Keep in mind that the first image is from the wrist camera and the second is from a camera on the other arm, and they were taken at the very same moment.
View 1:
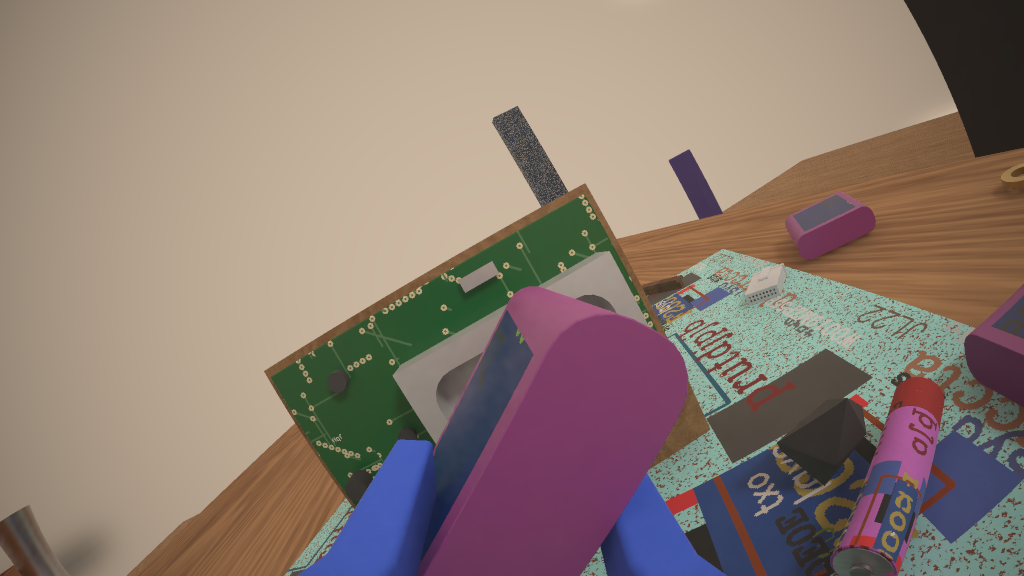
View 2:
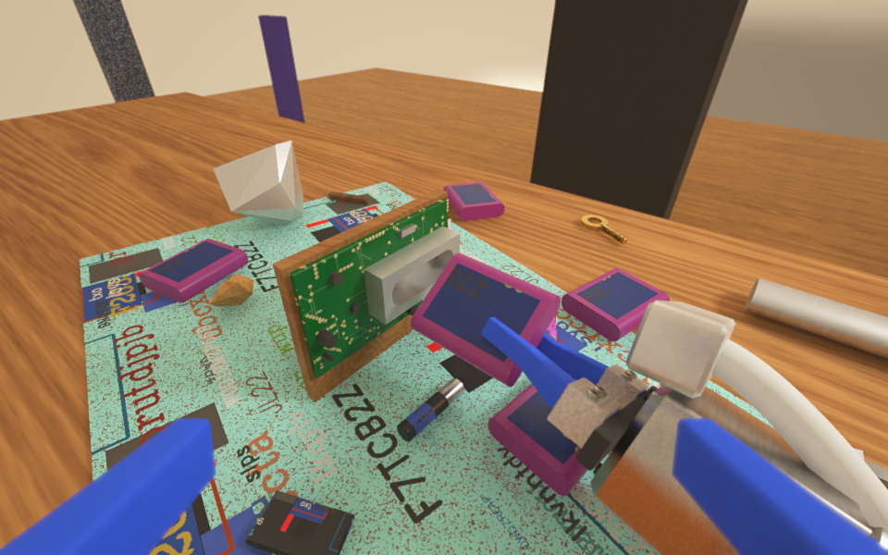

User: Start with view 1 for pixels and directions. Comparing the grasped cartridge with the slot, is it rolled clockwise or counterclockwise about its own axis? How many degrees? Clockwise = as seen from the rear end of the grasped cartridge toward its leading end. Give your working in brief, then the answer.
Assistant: Across its leading end, its midline runs from [470, 376] to [531, 404]
Matched to the slot, that would run from [484, 362] to [517, 418]
So it's rolled about 33° counterclockwise
So: counterclockwise, 33°
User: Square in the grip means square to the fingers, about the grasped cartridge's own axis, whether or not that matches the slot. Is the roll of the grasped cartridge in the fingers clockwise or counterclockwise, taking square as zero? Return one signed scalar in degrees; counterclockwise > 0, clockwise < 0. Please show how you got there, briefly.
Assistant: Across its leading end, its midline runs from [470, 376] to [531, 404]
Square in the fingers, that would run from [467, 391] to [534, 390]
So it's rolled about 27° clockwise
So: -27
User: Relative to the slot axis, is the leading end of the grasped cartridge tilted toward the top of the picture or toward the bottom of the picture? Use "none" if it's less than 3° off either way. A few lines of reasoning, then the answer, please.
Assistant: Leading end at [501, 390]
50 mm back along its center line: [518, 495]
If it were straight, that would be at [519, 497]
The difference has a component of 2.1 px toward the top of the picture
At about 7.0 px/mm, that's 2.1 / 7.0 = 0.3 mm
Its rear end leans asin(0.3 / 50) = 0° that way
So: none
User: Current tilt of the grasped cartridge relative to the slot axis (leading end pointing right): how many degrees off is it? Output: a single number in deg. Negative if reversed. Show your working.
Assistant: Leading end at [501, 390]
50 mm back along its center line: [518, 495]
If it were straight, that would be at [519, 497]
The difference has a component of 1.0 px left
At about 8.21 px/mm, that's 1.0 / 8.21 = 0.1 mm
Its rear end leans asin(0.1 / 50) = 0° that way
So: 0
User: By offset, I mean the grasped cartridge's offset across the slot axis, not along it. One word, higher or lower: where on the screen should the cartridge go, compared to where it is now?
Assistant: higher
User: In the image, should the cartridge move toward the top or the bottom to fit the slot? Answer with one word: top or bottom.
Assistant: top
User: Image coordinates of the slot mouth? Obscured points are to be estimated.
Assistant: [530, 365]
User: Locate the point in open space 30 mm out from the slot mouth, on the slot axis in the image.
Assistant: [546, 397]
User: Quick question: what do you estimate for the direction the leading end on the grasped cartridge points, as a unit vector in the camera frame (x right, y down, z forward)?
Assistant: [-0.06, -0.04, 1.00]
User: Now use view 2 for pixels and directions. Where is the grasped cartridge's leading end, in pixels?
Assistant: [438, 291]
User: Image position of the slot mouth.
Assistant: [424, 276]
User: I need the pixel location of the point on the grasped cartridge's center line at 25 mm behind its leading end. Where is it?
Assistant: [474, 310]
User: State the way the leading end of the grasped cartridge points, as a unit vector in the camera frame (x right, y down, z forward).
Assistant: [-0.77, -0.37, 0.53]
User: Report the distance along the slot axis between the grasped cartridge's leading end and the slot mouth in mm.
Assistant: 17.3 mm
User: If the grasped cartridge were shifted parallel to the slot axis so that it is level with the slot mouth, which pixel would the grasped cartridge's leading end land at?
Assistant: [415, 279]
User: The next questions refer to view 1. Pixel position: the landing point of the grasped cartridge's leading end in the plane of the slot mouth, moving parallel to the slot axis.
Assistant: [498, 373]
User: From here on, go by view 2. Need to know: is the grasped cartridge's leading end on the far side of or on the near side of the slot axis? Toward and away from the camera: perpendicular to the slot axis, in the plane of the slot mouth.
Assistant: near side
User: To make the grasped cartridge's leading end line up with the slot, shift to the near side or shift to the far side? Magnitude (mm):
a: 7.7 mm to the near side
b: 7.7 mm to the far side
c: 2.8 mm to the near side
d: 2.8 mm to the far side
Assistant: b
